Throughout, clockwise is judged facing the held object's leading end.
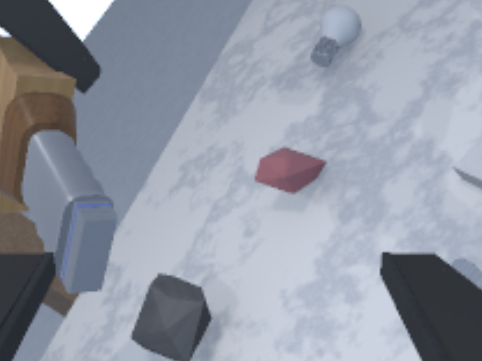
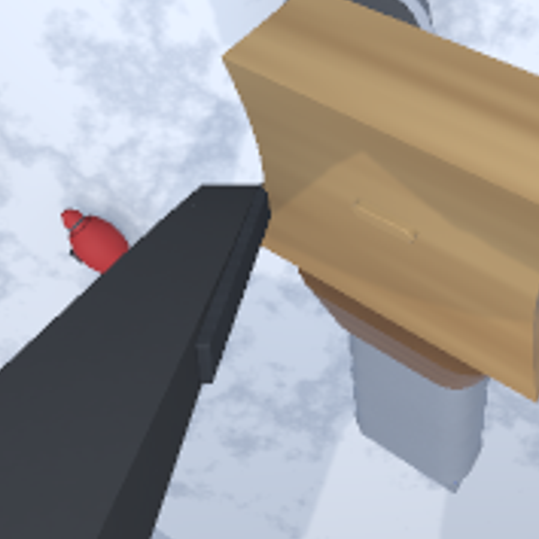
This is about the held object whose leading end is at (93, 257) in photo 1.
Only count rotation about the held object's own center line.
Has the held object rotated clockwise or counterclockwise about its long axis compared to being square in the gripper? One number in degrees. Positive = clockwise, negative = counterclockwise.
-31
